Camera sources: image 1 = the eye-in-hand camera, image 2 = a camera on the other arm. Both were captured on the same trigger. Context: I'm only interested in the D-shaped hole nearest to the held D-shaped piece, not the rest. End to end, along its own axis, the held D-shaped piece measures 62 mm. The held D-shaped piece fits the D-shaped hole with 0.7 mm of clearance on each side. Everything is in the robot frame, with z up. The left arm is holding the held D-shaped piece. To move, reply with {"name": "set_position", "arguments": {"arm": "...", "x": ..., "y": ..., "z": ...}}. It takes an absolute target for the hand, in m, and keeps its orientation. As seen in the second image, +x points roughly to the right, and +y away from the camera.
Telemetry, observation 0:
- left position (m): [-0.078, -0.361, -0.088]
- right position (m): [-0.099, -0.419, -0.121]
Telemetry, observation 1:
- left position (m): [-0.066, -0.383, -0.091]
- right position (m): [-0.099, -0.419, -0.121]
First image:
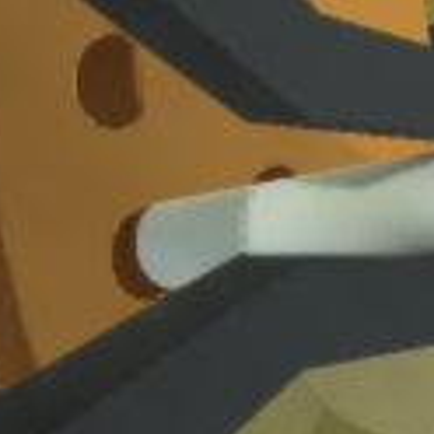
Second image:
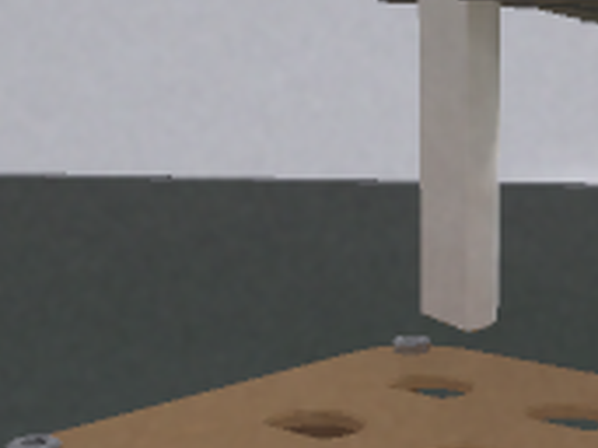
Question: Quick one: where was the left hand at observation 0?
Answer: [-0.078, -0.361, -0.088]

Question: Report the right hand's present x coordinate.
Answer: -0.099 m
